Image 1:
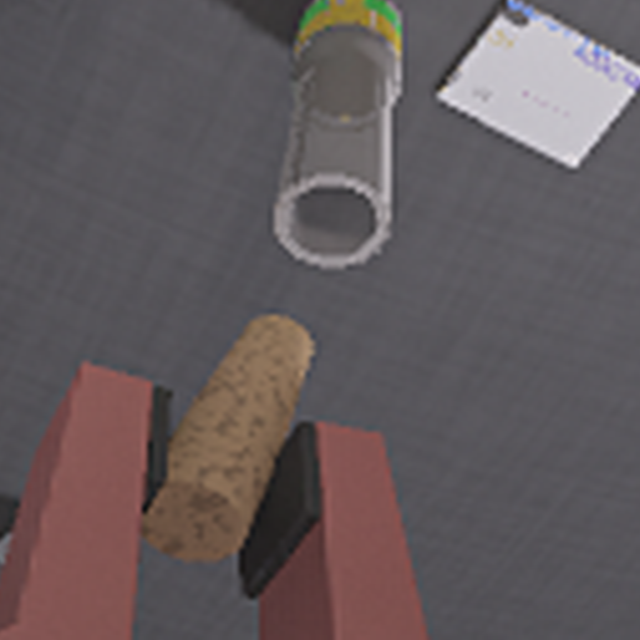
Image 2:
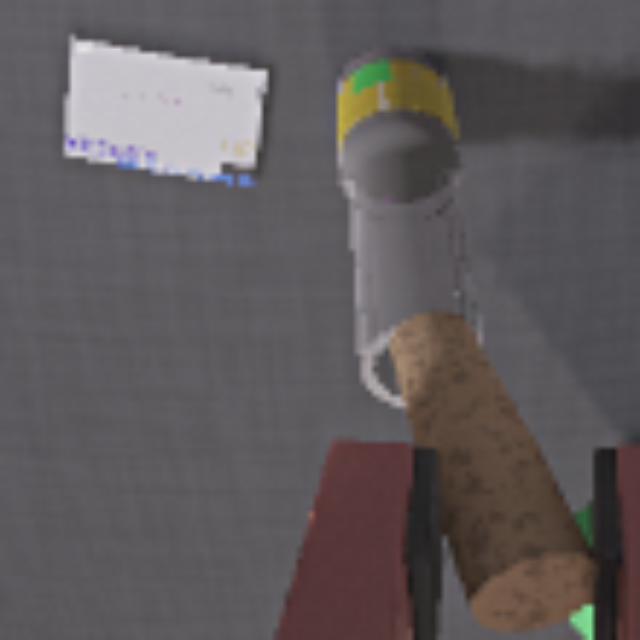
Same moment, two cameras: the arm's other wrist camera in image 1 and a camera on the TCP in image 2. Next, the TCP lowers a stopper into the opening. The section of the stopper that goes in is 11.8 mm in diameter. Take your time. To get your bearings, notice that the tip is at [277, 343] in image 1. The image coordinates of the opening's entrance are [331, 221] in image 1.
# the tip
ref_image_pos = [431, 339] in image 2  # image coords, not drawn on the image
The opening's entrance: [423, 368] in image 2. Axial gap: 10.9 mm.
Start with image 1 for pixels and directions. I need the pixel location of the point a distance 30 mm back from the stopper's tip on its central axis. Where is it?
[210, 475]
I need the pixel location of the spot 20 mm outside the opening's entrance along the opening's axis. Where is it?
[322, 306]
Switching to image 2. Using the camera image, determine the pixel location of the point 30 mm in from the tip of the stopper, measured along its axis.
[509, 529]
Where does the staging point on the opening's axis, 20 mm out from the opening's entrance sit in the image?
[437, 479]
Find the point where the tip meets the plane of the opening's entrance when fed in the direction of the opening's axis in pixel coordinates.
[423, 281]
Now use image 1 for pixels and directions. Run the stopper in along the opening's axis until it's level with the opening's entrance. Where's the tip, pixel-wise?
[284, 298]
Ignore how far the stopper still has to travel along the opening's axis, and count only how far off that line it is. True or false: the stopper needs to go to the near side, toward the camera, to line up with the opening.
True
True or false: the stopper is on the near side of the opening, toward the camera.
False
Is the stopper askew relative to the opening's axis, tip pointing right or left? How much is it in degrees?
right, 9°
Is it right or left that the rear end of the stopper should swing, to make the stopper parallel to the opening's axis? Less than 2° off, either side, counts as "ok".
right
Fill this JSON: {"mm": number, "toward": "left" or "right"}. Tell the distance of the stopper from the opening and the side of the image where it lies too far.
{"mm": 4.8, "toward": "left"}
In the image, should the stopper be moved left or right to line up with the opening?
Right
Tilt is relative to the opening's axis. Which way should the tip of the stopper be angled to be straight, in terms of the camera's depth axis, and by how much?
Toward the camera, 4°
